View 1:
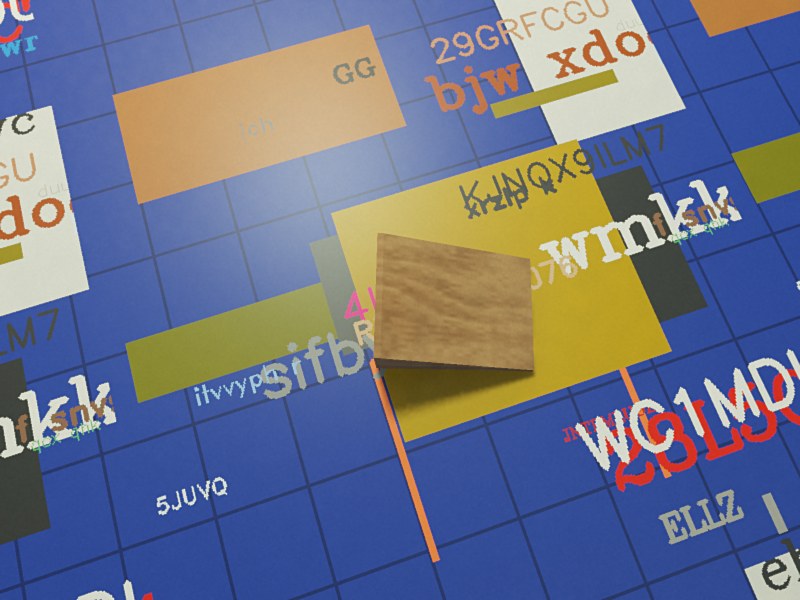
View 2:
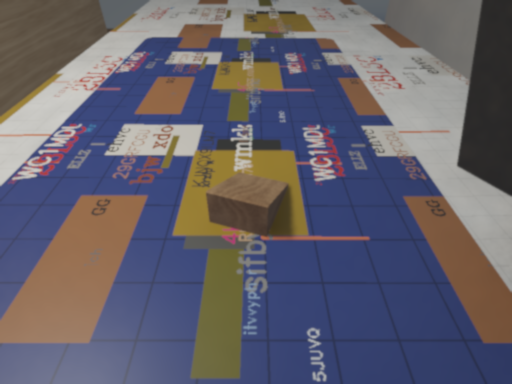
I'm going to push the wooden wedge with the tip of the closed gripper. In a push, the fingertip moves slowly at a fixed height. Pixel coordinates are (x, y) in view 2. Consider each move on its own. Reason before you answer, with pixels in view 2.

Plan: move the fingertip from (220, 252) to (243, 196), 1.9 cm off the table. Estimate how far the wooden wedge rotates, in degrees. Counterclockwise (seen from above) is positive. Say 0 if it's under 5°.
Center of mass: (248, 199)
The line of the push goes through the center of mass.
That leaves almost no lever to turn it.
Answer: 0

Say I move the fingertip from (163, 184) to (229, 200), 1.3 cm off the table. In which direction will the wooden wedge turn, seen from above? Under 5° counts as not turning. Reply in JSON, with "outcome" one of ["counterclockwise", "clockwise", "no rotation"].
Center of mass: (248, 199)
Looking along the push, its line passes 0.8 cm right of the center of mass.
Pushing on the right turns it counterclockwise.
Answer: {"outcome": "counterclockwise"}
